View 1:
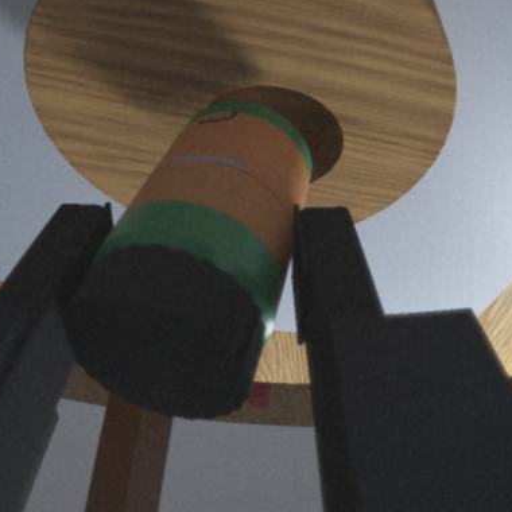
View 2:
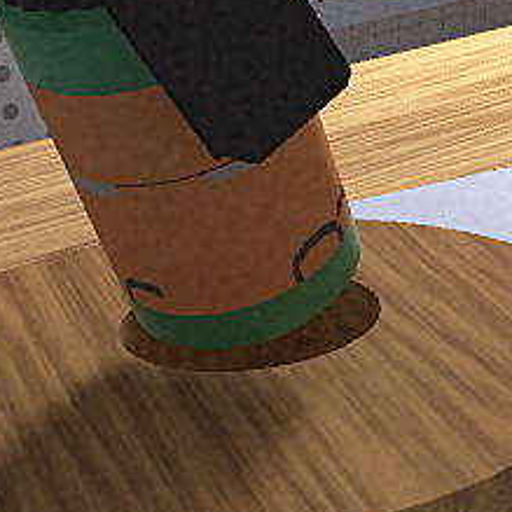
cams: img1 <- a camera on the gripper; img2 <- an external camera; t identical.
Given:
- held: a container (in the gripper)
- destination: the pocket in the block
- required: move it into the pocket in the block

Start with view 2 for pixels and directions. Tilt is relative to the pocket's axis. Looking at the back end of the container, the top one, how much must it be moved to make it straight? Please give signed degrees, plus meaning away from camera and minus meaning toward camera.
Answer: +13.7°
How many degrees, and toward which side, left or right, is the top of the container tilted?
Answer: 11.5 degrees, left
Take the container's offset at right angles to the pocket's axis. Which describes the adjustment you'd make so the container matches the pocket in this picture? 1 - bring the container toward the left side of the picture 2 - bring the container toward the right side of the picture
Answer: 1
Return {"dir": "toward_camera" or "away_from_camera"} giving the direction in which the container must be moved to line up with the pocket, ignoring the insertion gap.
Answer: {"dir": "away_from_camera"}
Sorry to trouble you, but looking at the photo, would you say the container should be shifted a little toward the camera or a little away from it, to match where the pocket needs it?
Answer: away
